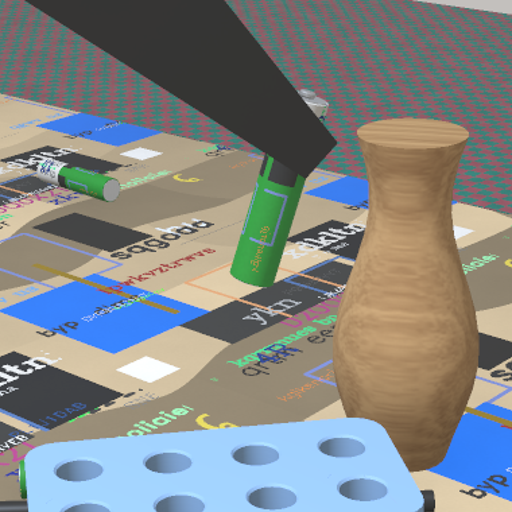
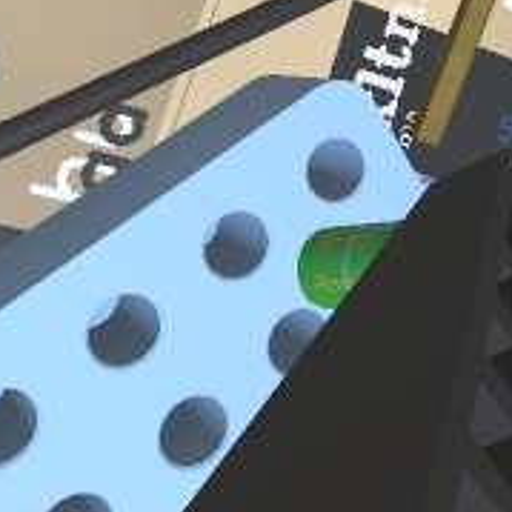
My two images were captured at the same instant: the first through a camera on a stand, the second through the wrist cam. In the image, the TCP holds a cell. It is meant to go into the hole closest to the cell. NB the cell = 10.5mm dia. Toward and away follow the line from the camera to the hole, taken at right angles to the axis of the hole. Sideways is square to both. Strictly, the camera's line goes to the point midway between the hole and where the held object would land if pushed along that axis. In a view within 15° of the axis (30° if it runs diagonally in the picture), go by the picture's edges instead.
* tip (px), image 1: x=251, y=279
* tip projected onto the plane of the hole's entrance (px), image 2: x=223, y=222
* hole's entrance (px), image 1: x=256, y=453
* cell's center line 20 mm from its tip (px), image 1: x=275, y=198
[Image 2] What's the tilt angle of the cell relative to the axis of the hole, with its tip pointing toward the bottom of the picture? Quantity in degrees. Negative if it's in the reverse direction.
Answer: 15
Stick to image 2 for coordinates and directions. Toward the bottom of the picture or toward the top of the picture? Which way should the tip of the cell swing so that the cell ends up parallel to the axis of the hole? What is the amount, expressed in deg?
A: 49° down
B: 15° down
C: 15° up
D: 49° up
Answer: C
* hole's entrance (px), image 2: x=238, y=245
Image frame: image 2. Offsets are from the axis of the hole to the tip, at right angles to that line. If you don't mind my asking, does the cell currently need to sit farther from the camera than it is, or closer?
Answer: farther
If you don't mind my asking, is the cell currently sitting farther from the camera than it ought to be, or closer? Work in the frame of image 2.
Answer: closer
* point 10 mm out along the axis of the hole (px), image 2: x=259, y=255
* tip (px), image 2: x=327, y=267
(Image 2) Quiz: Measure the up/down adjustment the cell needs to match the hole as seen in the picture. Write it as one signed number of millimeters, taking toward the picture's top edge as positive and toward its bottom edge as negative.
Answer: -2.3 mm
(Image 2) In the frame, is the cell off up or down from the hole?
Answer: up
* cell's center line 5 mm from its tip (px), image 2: x=351, y=266
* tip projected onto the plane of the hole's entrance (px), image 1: x=252, y=444
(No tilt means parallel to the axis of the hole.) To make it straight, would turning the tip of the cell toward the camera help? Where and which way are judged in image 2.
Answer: No
